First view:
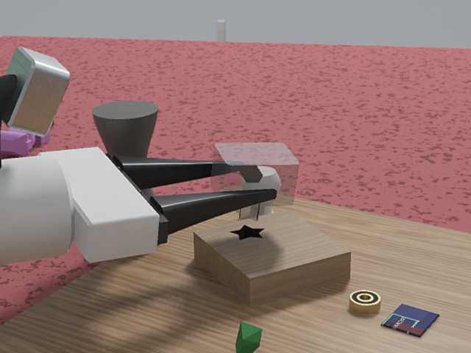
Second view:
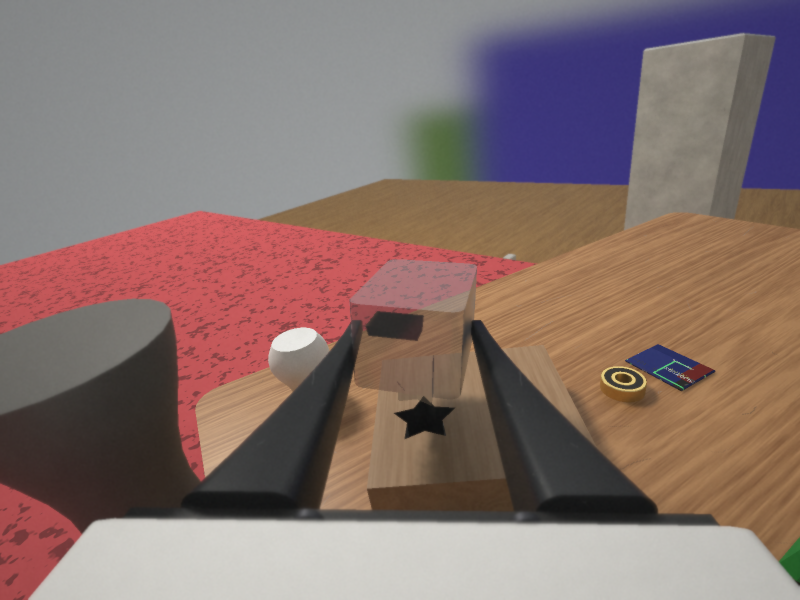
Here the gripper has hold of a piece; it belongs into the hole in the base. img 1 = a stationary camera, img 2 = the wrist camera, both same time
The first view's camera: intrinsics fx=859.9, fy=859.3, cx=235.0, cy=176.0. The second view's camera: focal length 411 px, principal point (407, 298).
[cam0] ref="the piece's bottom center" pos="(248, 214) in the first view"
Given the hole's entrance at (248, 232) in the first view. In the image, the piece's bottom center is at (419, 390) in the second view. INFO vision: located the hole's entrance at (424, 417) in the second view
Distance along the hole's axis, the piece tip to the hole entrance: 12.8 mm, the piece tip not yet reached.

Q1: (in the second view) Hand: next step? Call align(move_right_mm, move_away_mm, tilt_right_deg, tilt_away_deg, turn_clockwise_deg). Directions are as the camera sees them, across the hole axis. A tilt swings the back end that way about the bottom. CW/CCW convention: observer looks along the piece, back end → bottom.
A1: align(0.4, -0.8, -7, -4, -13)
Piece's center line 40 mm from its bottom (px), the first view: (255, 160)
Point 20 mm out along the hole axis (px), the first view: (247, 205)
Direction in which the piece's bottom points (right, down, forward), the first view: [-0.11, 0.90, 0.41]
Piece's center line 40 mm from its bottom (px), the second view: (420, 293)
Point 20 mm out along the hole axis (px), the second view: (418, 376)
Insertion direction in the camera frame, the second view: [0.12, 0.89, 0.44]
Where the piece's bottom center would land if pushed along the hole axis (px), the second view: (423, 416)
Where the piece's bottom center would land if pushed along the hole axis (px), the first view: (248, 232)
